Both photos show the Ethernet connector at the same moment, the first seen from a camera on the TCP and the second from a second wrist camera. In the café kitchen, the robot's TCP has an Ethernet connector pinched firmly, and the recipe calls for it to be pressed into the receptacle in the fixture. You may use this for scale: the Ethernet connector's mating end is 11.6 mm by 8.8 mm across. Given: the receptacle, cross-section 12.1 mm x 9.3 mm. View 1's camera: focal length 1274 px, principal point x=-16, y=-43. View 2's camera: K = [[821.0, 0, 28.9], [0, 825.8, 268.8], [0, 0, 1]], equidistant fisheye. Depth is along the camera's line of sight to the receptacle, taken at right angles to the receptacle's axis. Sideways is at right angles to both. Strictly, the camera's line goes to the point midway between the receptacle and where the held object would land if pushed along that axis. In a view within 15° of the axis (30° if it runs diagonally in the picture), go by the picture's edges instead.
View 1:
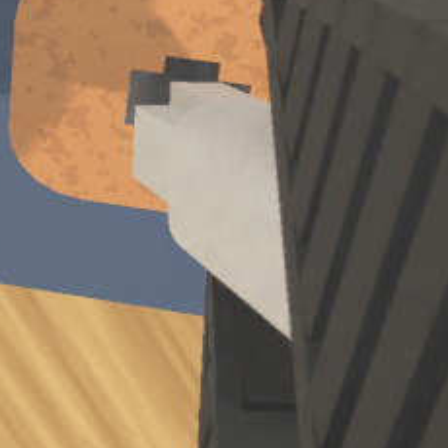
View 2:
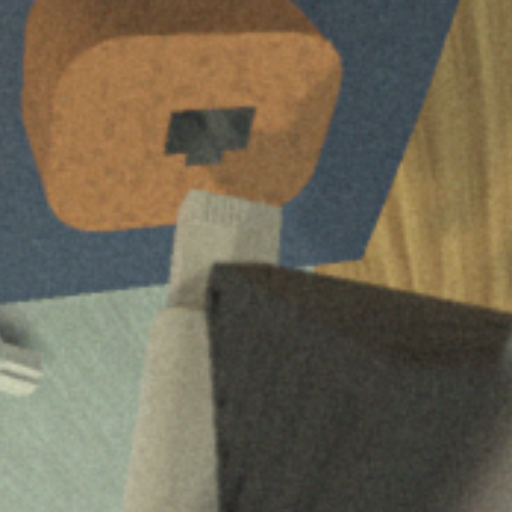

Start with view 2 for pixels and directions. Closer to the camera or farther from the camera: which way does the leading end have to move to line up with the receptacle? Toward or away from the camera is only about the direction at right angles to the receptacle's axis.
Closer
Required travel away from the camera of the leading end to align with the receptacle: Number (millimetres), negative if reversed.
-2.9
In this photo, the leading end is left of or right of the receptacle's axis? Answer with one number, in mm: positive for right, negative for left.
-2.6
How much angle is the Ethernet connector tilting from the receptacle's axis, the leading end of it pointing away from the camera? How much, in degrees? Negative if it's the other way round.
-14
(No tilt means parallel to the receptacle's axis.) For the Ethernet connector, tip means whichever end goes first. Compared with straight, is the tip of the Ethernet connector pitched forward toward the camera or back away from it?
The tip is pitched forward toward the camera.
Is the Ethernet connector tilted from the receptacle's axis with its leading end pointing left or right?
Right
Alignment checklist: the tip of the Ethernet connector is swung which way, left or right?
right
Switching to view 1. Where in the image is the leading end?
x=192, y=140
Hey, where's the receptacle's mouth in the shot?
x=186, y=105
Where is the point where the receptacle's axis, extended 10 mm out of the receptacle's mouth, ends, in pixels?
x=181, y=167
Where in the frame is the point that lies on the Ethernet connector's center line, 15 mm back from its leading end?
x=255, y=177
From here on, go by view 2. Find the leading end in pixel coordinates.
x=229, y=206
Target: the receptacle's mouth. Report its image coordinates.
x=210, y=130
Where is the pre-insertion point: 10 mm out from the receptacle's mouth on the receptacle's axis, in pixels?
x=238, y=179
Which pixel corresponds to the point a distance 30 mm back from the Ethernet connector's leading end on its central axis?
x=200, y=450
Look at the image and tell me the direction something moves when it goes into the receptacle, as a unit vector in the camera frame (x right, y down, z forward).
[-0.19, -0.70, 0.69]
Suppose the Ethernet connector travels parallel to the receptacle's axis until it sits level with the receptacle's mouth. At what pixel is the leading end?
x=200, y=154
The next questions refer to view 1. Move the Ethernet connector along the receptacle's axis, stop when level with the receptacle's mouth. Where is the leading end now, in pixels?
x=197, y=75
